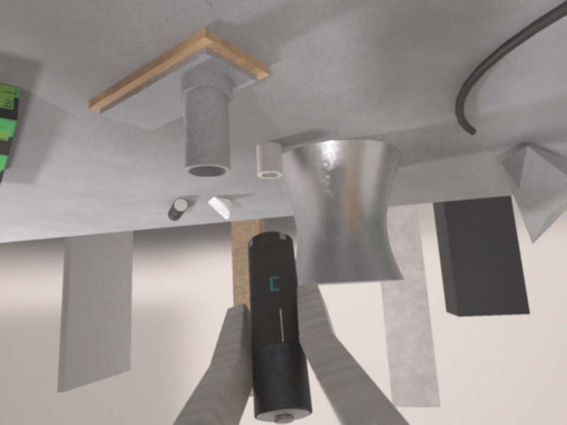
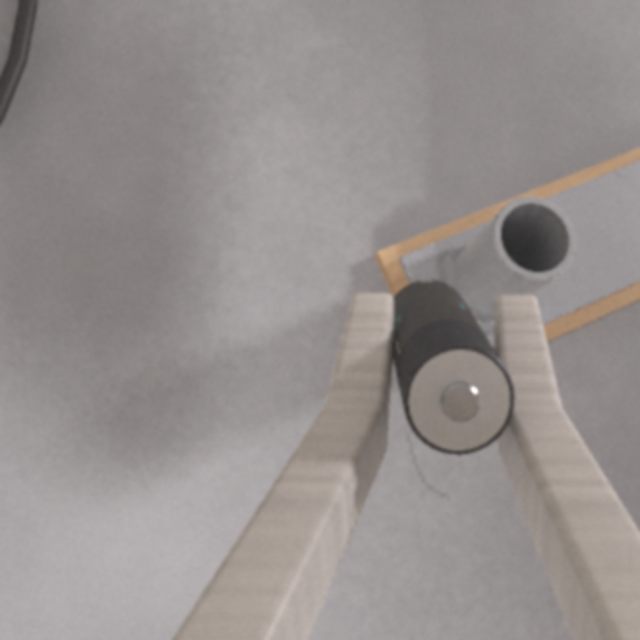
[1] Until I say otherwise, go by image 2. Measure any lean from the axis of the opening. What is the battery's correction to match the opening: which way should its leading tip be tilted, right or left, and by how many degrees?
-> Left, 7 degrees
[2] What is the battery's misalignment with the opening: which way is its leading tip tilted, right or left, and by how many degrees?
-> Right, 7 degrees
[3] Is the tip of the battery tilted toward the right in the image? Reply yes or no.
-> yes
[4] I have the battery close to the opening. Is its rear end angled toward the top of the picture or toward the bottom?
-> Bottom
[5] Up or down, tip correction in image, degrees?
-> Down 25°
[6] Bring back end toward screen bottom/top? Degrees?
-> Toward screen top, 25°
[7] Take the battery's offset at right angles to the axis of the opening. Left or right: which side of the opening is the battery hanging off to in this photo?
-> left
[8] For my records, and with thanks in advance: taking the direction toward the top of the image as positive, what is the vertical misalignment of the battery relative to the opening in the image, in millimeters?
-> -28.2 mm
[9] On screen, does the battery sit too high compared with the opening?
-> No
